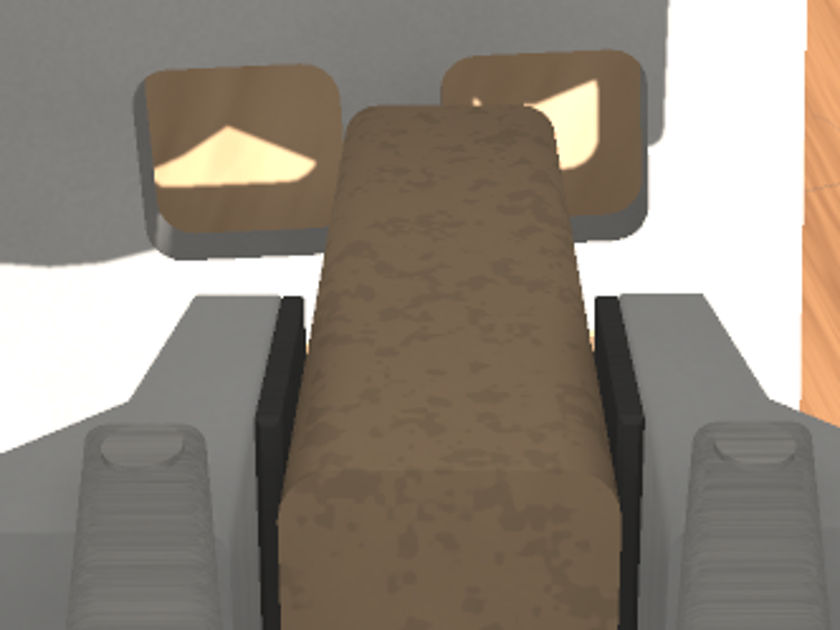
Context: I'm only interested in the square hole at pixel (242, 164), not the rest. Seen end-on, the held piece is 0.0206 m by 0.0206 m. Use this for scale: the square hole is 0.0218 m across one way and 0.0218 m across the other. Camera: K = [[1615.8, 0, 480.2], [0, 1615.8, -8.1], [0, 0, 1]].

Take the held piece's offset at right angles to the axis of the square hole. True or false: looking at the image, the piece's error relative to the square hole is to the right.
True

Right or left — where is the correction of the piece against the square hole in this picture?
Left

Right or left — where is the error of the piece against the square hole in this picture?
Right

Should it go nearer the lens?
No

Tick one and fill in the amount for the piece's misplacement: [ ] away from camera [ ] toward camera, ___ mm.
Toward camera, 4.2 mm

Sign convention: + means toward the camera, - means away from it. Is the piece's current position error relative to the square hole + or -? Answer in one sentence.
The error is +.

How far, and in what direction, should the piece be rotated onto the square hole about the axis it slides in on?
2.8 degrees counterclockwise

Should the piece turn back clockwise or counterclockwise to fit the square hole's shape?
counterclockwise

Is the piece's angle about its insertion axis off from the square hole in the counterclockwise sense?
No.
